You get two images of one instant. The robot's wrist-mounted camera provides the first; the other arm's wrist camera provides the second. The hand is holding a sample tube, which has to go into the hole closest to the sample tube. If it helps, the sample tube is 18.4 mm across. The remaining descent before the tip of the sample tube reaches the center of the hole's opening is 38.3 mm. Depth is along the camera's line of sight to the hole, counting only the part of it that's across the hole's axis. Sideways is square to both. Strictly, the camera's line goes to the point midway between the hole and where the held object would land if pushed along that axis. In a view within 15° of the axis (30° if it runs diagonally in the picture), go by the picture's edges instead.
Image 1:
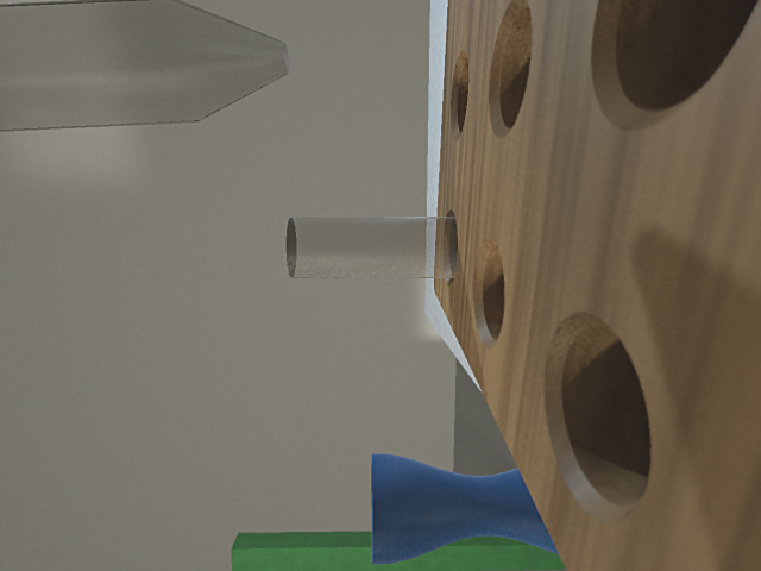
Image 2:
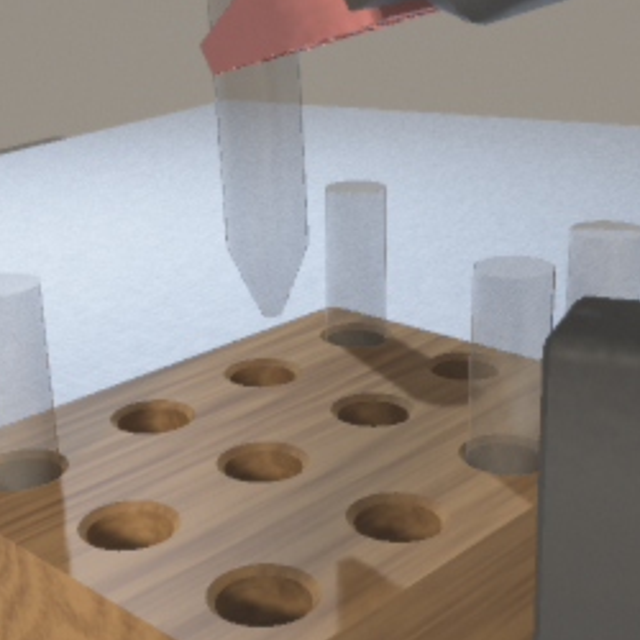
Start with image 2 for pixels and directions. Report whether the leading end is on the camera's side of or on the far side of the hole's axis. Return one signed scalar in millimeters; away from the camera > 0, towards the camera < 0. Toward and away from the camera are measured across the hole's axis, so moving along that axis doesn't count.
-1.9
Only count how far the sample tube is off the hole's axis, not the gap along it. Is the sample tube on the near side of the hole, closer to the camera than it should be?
Yes
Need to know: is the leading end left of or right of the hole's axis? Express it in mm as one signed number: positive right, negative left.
3.3
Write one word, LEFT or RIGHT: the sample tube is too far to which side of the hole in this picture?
RIGHT
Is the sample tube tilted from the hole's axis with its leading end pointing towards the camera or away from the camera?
away
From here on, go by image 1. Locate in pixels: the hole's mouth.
(507, 71)
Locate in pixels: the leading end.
(286, 58)
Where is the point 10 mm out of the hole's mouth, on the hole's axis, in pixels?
(451, 70)
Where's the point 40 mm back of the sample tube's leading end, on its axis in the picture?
(43, 69)
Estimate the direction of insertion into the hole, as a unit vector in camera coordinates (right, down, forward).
[1.00, 0.00, 0.02]
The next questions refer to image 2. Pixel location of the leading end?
(271, 314)
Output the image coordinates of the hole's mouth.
(263, 461)
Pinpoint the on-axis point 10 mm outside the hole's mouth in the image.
(261, 423)
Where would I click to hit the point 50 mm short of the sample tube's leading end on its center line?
(258, 94)
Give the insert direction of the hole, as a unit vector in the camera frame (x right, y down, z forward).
[0.04, 0.93, 0.36]
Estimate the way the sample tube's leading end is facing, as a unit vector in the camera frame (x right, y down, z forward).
[0.06, 0.91, 0.40]
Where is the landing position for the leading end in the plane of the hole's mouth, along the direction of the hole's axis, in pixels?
(277, 464)
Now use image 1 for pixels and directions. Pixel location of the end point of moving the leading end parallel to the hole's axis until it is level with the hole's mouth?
(514, 60)
